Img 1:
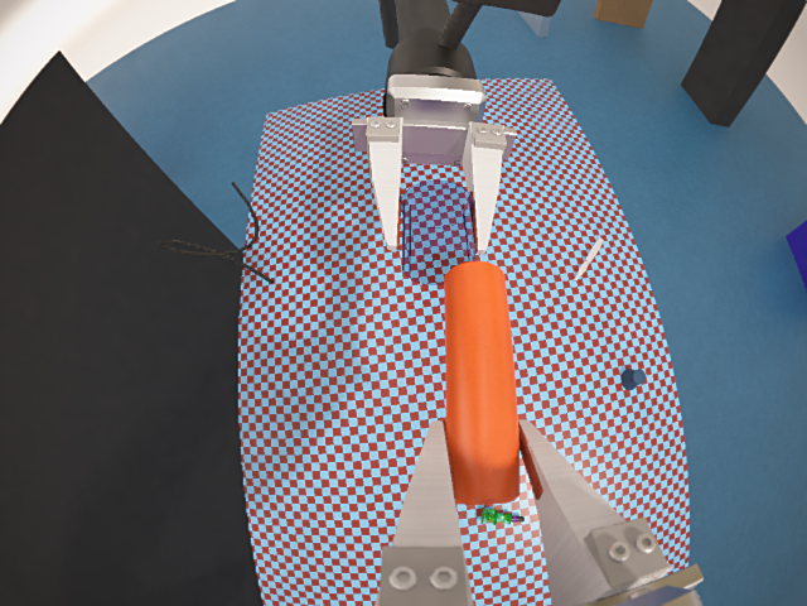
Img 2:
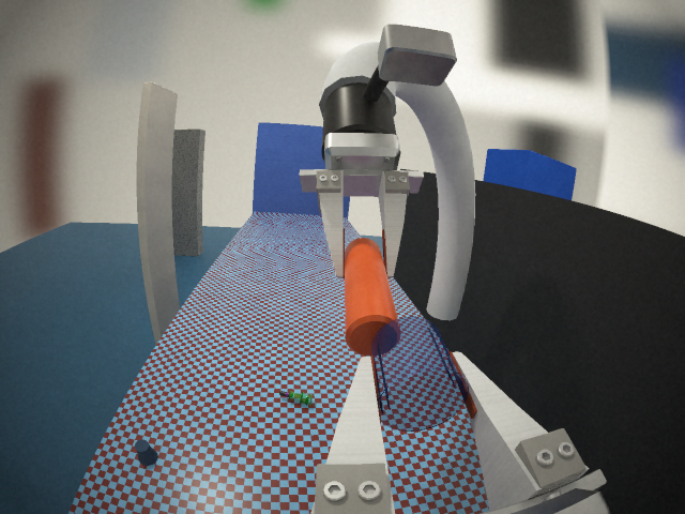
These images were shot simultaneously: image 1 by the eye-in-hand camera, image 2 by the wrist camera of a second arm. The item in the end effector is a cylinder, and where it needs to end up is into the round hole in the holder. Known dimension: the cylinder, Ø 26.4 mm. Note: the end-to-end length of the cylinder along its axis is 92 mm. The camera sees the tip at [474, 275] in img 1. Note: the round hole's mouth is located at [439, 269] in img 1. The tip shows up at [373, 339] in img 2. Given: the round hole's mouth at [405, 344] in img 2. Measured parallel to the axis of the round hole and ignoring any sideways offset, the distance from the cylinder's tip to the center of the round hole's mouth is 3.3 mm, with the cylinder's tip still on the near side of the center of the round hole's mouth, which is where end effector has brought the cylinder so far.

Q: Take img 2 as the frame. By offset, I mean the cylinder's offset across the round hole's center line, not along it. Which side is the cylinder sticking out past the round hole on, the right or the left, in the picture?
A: left

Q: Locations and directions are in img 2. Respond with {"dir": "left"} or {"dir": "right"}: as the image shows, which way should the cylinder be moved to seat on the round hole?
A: {"dir": "right"}

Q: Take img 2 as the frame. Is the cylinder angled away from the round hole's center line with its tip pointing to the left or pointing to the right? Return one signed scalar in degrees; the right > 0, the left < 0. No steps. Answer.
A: -2

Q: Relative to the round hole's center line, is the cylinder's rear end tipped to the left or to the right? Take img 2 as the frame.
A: right

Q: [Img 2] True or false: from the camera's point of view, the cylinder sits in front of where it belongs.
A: True

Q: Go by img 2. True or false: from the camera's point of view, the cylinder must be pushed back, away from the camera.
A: True

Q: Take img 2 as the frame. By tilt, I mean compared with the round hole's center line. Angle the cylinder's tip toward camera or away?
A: toward

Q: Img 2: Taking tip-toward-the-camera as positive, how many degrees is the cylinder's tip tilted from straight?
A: -3 degrees
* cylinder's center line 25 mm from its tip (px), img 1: [477, 328]
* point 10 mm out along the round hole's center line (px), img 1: [440, 289]
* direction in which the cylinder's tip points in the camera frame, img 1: [0.03, -0.88, 0.47]
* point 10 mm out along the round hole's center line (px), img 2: [401, 332]
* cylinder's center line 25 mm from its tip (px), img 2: [369, 308]
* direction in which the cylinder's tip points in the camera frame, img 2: [0.00, 0.45, -0.90]
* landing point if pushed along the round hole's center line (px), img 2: [374, 344]
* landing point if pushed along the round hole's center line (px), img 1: [473, 268]
